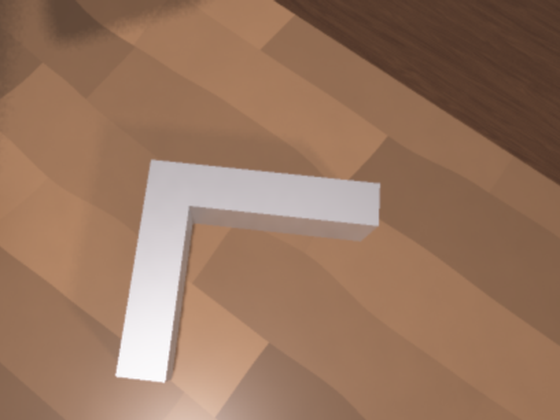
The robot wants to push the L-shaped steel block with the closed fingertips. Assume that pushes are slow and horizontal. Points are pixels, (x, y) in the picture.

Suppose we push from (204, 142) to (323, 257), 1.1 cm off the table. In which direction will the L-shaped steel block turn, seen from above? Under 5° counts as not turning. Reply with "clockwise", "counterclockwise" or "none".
clockwise
